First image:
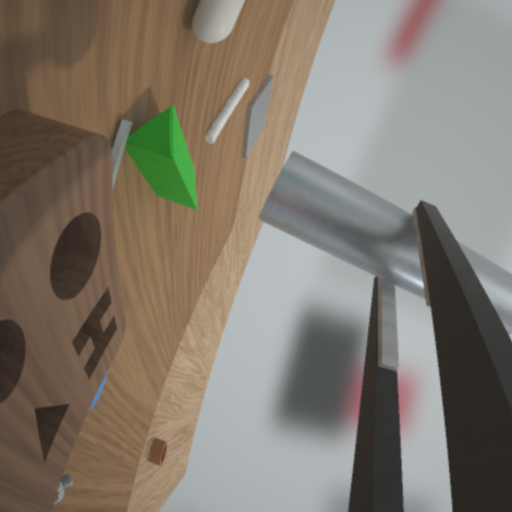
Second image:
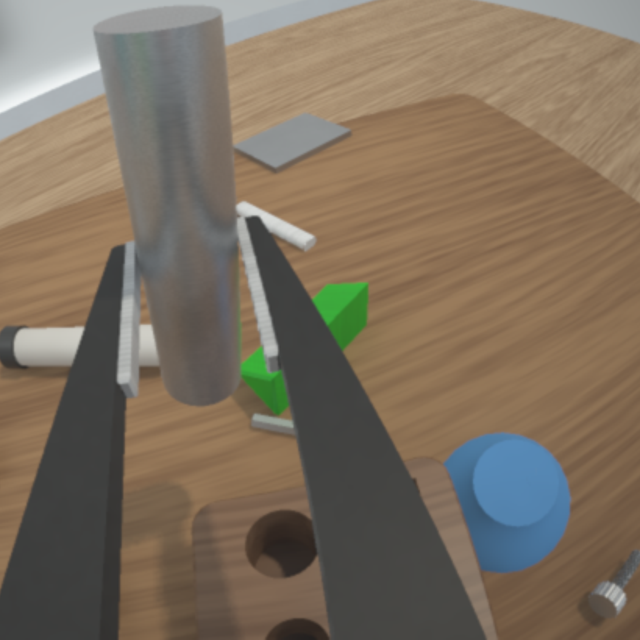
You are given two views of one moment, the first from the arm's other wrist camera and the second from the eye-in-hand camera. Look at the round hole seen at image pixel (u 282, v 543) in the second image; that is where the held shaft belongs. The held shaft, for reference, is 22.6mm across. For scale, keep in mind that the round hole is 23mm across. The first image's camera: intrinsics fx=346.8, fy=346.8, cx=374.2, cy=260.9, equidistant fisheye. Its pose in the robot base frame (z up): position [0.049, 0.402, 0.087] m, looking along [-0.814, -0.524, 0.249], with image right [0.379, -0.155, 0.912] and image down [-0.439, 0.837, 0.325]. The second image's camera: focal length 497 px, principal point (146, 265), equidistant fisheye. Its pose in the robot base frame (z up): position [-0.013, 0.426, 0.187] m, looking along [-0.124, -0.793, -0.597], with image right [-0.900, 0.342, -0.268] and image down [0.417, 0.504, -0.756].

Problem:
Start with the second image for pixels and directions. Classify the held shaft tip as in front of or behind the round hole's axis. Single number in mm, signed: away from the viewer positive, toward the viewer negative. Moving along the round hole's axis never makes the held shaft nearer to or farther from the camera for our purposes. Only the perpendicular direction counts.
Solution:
+40.5
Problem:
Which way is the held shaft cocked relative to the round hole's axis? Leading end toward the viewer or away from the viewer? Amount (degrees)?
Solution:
1° away
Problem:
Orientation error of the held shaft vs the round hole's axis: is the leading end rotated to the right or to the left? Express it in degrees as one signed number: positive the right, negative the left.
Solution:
-7
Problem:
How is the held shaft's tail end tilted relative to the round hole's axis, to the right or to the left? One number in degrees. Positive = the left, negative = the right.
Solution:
-7
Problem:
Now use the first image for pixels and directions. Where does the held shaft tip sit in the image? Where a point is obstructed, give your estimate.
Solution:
(275, 184)
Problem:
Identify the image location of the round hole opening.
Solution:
(77, 256)
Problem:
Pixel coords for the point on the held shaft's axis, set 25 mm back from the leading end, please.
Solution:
(349, 222)
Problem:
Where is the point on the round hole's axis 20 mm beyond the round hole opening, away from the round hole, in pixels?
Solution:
(139, 284)
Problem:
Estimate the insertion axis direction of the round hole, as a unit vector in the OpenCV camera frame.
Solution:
[-0.91, -0.33, -0.25]
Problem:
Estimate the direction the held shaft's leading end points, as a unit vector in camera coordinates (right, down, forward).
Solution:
[-0.85, -0.42, -0.31]
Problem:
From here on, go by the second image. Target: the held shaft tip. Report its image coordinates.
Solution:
(201, 373)
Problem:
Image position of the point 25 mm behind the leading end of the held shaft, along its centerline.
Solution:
(195, 311)
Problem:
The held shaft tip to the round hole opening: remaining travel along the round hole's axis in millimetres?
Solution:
42.1 mm
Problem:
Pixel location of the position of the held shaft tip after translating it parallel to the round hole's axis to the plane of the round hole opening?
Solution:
(224, 445)
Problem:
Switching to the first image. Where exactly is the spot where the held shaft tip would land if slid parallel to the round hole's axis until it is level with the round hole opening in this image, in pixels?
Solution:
(152, 142)
